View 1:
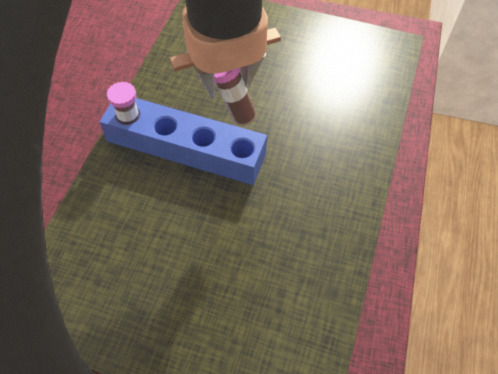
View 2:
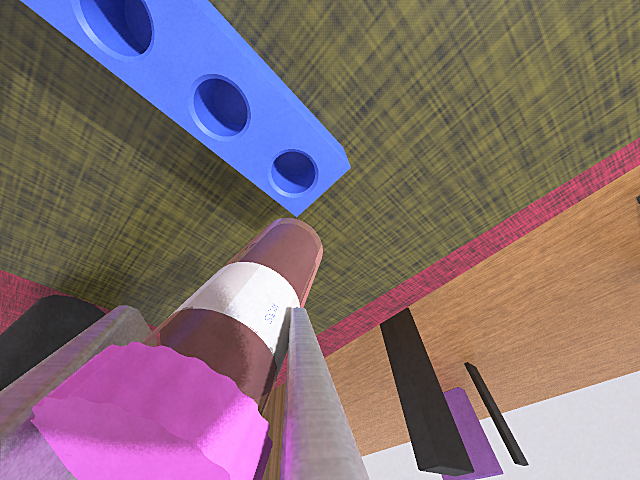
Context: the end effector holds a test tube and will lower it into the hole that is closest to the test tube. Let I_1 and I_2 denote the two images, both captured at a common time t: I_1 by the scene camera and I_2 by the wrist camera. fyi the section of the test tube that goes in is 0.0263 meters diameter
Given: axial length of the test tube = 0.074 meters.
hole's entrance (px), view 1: (242, 148)
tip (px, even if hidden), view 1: (245, 117)
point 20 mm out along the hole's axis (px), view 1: (242, 137)
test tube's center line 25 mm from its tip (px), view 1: (238, 100)
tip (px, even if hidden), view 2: (291, 247)
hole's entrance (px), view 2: (293, 174)
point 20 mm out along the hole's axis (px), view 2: (291, 189)
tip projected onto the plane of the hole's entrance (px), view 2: (296, 183)
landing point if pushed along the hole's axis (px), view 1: (245, 150)
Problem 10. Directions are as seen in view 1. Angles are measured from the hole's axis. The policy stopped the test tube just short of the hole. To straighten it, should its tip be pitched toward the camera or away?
Its tip should be pitched away from the camera.
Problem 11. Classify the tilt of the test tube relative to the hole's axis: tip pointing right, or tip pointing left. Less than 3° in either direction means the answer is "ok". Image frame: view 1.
right
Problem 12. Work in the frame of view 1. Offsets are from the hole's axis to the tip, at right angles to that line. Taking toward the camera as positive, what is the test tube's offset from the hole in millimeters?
3.9 mm
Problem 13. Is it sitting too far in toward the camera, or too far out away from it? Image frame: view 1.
Too far in toward the camera
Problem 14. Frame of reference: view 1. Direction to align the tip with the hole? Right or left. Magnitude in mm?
3.9 mm left
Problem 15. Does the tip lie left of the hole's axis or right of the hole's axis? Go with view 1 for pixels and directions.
right
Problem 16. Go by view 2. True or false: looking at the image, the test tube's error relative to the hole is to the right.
True
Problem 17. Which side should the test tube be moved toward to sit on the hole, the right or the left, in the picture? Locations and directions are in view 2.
left
